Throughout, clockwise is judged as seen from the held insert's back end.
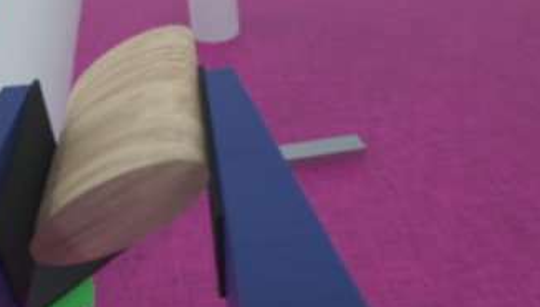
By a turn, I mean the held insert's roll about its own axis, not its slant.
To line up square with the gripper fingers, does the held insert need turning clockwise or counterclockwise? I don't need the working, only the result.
clockwise
